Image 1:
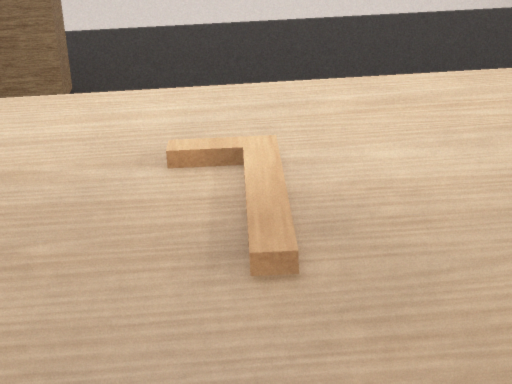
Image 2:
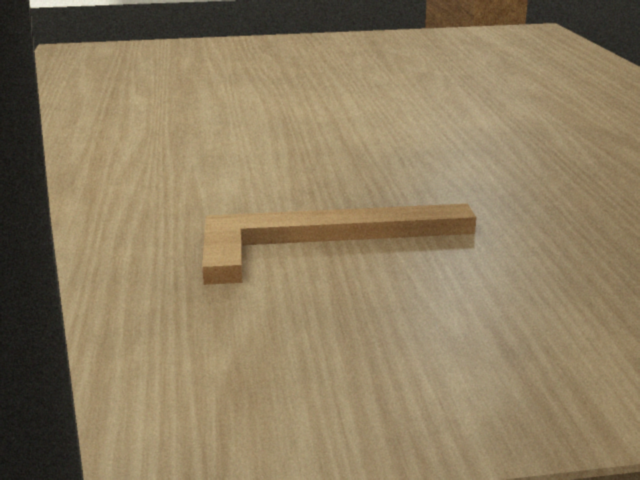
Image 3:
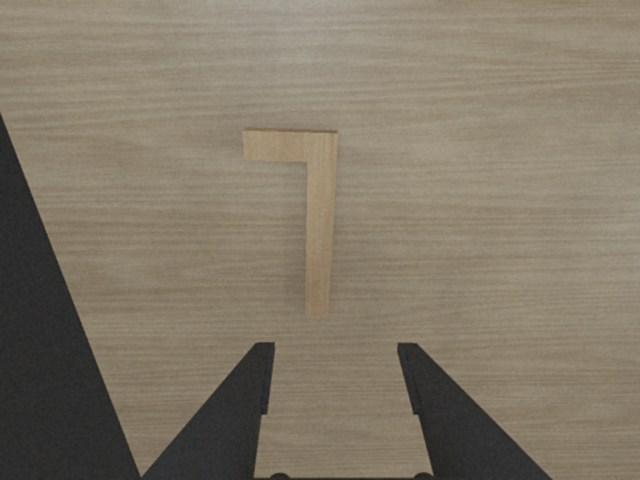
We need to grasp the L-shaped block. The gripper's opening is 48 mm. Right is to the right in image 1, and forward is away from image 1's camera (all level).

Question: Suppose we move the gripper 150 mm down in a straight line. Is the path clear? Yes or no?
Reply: Yes
